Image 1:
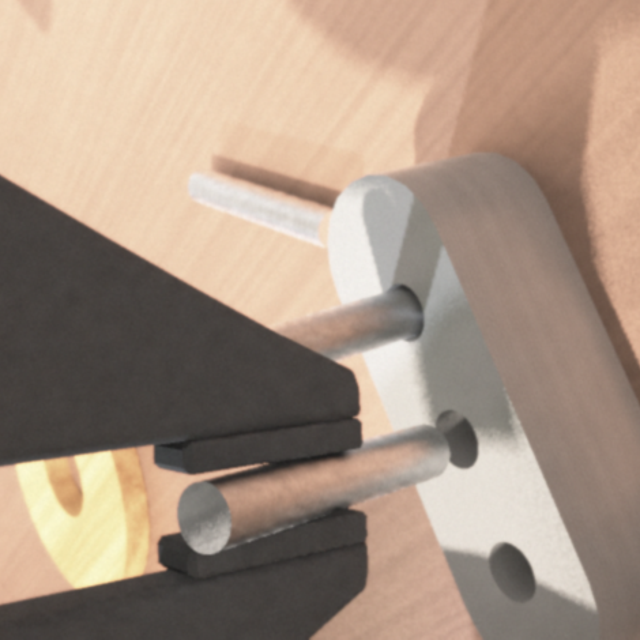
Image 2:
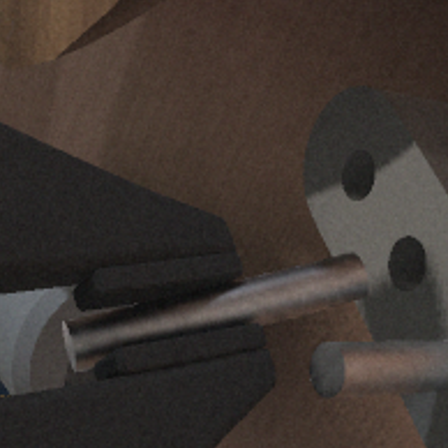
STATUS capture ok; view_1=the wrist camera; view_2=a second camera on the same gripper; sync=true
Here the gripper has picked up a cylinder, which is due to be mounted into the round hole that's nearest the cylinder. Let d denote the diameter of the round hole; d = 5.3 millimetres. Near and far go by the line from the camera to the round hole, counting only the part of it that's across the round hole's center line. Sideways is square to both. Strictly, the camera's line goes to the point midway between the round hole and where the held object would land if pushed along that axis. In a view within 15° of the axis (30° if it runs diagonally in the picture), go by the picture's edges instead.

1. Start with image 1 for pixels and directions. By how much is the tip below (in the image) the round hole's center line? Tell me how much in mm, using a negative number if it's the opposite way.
-0.1
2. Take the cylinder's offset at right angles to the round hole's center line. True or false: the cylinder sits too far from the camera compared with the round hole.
False
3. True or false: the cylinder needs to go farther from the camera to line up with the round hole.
True
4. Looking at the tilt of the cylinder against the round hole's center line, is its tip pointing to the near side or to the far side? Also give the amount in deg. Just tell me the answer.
20.8° to the far side
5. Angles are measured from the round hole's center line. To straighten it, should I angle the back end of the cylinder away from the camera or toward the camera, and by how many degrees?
Away from the camera, 20.8 degrees
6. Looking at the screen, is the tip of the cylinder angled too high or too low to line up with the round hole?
Too low
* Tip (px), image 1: [425, 451]
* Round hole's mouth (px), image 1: [456, 439]
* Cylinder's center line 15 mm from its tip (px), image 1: [318, 483]
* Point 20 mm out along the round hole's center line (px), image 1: [265, 519]
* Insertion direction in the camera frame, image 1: [0.78, -0.19, 0.60]
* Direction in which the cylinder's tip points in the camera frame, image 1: [0.57, 0.00, 0.82]
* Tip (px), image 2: [356, 275]
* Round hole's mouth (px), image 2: [407, 263]
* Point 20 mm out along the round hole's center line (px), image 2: [228, 252]
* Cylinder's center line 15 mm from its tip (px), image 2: [204, 314]
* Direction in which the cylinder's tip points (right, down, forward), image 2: [0.92, -0.17, 0.35]
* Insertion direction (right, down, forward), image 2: [0.84, 0.14, 0.53]
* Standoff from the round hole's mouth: 5.1 mm
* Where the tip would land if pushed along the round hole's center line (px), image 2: [396, 277]
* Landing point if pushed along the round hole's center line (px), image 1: [469, 433]
